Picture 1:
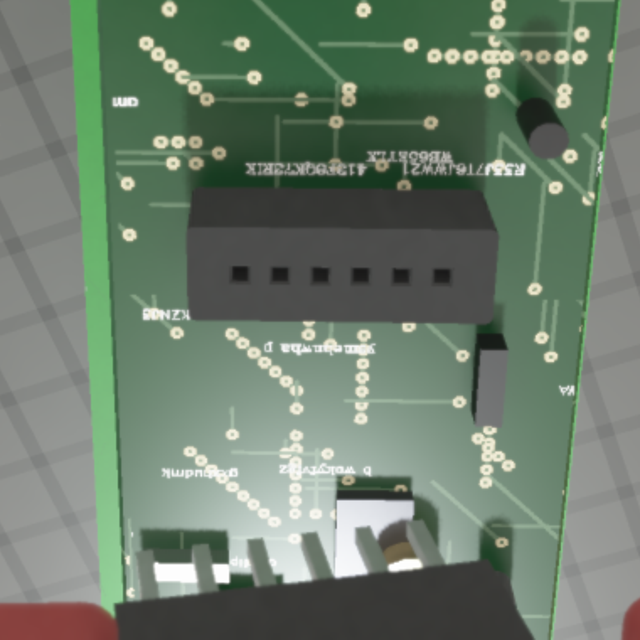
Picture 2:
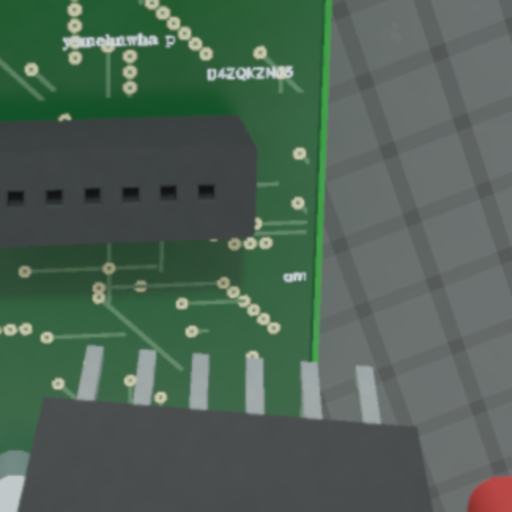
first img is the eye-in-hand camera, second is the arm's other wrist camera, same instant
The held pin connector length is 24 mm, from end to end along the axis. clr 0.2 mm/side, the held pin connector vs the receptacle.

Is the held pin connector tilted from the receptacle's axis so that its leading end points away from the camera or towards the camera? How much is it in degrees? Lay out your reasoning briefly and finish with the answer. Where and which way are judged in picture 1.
If it were straight, the held pin connector would be seen about 42° from end-on
It's seen about 36° from end-on
Its tail end leans 42 - 36 = 6° towards the camera, so its leading end points away from the camera
Answer: Away, 6 deg
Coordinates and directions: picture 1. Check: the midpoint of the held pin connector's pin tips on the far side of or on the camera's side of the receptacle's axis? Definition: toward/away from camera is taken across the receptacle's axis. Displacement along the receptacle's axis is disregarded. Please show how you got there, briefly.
Picture 1: leading end at (282, 542), receptacle at (340, 276)
Picture 2: leading end at (227, 362), receptacle at (111, 196)
Let g be the gap along the axis, d the offset away from picture 1's camera, and s the offset to the right in picture 1
s ≈ -5.4 mm
In picture 1 it looks 16.2 mm out along the axis: 0.51 g + 0.86 d + 0.04 s = 16.2
In picture 2 it looks 11.8 mm out along the axis: 0.42 g - 0.9 d - 0.09 s = 11.8
Solving: g = 29.9 mm, d = 1.4 mm
Answer: Far side
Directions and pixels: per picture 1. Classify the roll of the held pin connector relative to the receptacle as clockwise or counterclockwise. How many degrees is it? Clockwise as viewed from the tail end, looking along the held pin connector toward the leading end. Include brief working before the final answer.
Across its leading end, its midline runs from (136, 559) to (422, 527)
Matched to the receptacle, that would run from (136, 559) to (422, 527)
So it's rolled about 0°
Answer: 0 deg
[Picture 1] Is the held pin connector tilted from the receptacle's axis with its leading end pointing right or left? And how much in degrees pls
Left, 11 deg
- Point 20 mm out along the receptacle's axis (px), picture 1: (356, 422)
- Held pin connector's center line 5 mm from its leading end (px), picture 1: (298, 593)
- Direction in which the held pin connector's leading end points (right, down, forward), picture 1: [-0.16, -0.19, 0.97]
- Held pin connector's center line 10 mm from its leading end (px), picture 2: (224, 481)
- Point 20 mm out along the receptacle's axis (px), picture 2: (132, 311)
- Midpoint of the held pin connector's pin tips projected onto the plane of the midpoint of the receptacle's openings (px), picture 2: (169, 176)
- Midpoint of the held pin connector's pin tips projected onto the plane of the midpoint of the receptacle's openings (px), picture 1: (279, 293)
